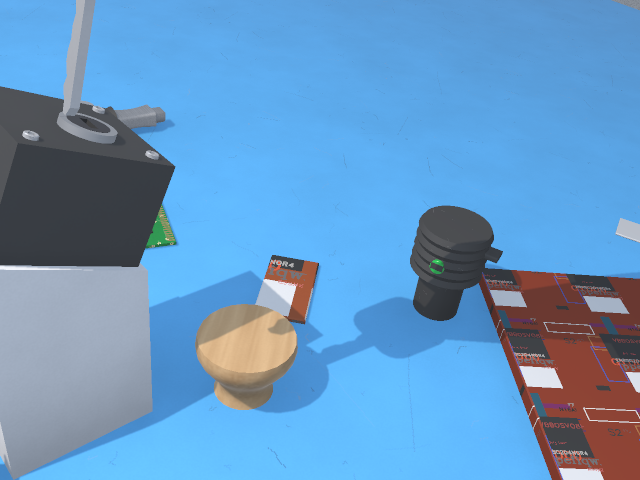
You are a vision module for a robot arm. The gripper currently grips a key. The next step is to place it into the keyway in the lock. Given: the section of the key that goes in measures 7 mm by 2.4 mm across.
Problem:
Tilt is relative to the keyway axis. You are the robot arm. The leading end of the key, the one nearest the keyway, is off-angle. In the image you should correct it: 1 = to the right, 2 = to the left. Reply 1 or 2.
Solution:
2

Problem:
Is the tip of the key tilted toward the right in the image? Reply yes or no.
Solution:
yes

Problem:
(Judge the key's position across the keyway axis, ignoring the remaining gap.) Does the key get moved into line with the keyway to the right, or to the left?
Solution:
right

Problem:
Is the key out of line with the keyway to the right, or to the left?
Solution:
left

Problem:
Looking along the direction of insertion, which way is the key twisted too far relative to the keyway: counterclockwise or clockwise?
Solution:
clockwise

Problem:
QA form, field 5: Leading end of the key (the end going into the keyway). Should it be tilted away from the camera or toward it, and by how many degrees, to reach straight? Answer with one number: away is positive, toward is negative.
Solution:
-6°

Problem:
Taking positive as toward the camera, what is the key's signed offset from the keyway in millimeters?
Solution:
+32 mm
